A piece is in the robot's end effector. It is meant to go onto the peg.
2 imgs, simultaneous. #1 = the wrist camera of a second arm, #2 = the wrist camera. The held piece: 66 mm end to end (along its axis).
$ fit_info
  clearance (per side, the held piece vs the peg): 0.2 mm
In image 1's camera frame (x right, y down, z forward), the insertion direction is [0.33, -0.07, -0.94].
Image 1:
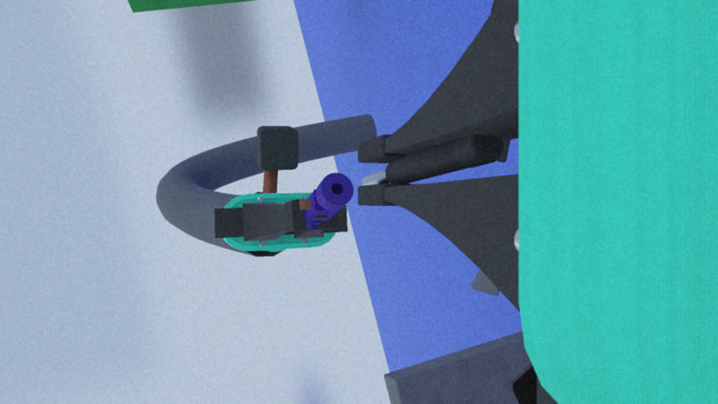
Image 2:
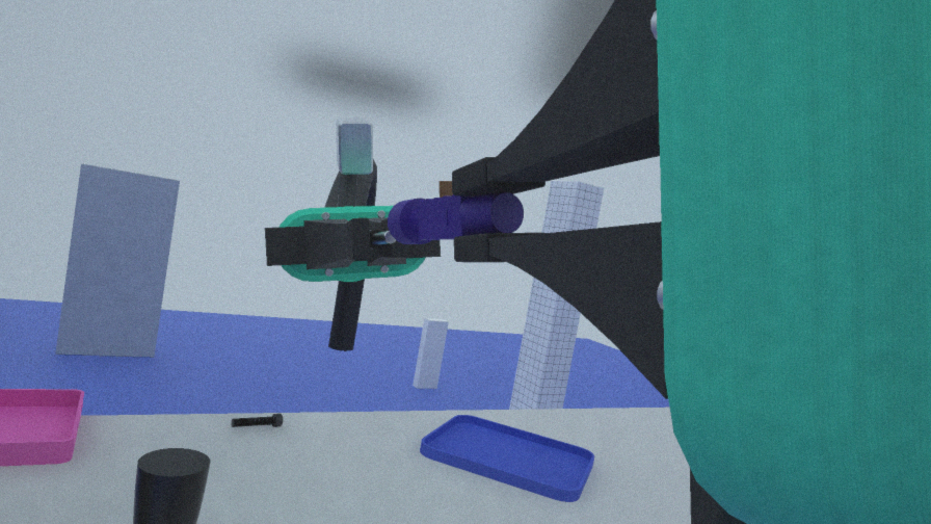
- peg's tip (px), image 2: [390, 237]
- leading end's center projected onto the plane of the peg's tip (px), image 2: [389, 226]
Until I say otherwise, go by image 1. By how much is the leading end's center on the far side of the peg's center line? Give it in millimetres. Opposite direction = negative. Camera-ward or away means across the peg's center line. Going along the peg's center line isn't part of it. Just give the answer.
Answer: -4.2
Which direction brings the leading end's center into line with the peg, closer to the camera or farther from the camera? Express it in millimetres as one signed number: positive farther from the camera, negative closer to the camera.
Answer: 4.2
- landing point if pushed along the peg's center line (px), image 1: [357, 181]
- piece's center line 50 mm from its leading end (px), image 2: [478, 215]
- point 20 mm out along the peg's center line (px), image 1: [352, 187]
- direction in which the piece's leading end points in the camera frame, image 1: [0.30, -0.25, -0.92]
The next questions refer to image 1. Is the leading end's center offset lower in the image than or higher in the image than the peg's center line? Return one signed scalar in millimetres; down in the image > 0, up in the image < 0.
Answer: -1.6
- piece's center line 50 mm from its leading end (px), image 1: [315, 212]
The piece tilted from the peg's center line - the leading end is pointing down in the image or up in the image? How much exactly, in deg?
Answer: up, 10 degrees
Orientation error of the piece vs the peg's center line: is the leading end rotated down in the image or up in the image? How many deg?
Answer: up, 10 degrees
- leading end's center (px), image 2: [407, 222]
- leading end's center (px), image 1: [337, 188]
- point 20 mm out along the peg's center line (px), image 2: [402, 235]
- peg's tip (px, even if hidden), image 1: [367, 182]
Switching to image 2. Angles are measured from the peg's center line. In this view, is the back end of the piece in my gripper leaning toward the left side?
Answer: No
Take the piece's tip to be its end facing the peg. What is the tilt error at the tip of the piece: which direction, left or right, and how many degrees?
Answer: Left, 11°
